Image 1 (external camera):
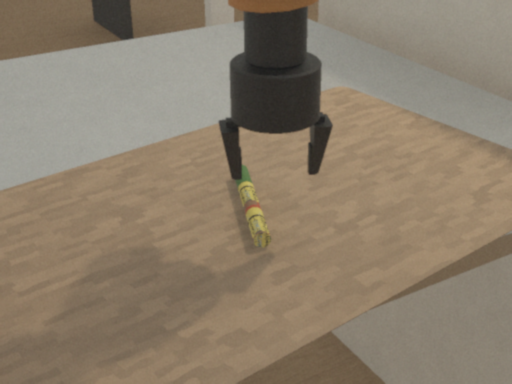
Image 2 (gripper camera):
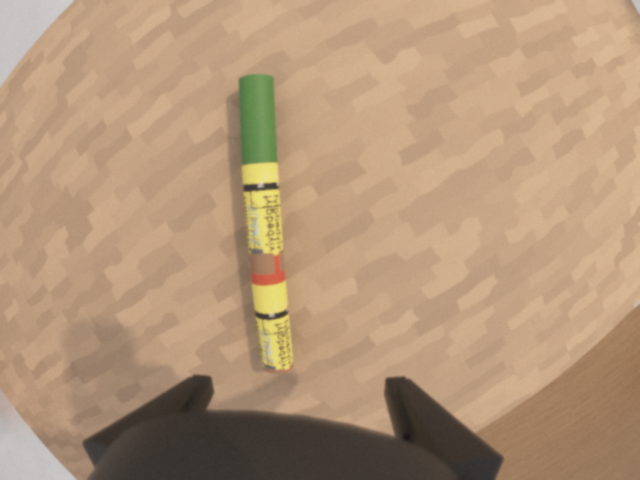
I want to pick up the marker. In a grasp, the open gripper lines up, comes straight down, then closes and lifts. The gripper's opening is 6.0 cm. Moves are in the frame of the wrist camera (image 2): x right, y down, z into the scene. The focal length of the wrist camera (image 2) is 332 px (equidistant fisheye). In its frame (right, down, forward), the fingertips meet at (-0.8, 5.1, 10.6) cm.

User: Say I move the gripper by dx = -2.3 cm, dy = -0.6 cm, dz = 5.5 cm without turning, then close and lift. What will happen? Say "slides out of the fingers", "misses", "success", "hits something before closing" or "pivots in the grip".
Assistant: success
